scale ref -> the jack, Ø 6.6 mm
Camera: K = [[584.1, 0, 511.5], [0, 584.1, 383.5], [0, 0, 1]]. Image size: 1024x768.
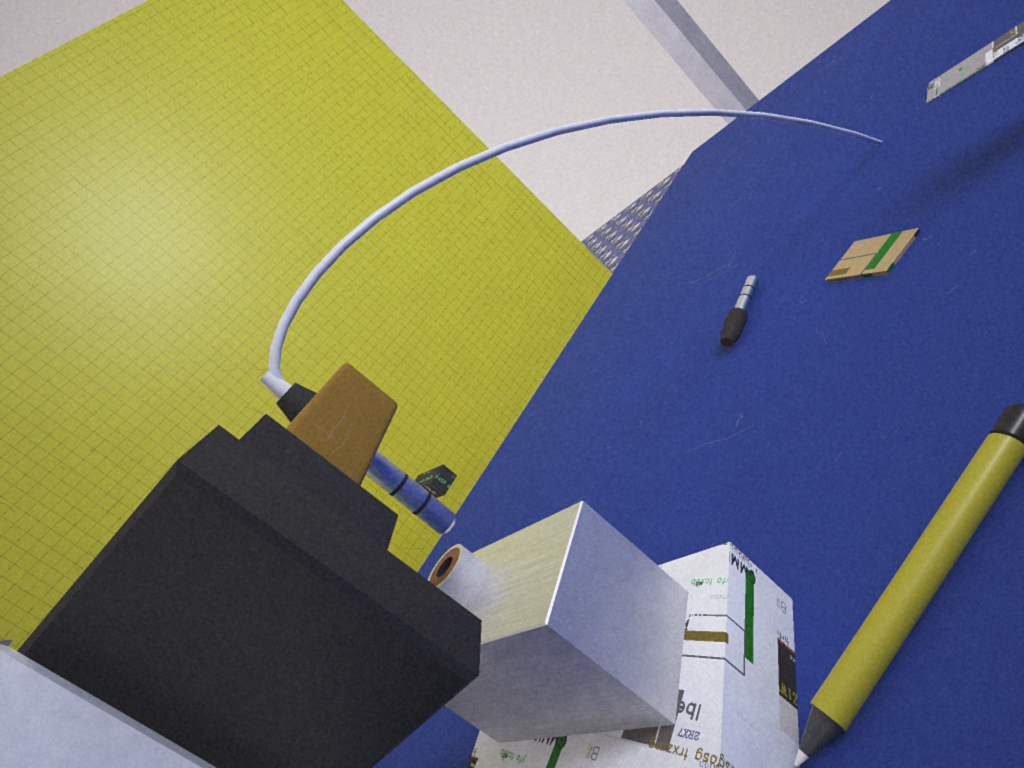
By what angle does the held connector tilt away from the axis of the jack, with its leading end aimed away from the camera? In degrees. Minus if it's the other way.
0

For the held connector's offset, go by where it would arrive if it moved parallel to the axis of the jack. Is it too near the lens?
Yes
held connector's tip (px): [449, 526]
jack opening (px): [444, 566]
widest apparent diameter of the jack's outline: 25 px
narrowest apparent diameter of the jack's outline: 8 px
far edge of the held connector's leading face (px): [447, 524]
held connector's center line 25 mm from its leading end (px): [373, 463]
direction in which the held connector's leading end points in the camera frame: [0.71, 0.66, 0.24]
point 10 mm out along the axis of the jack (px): [417, 545]
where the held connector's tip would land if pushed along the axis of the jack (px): [482, 552]
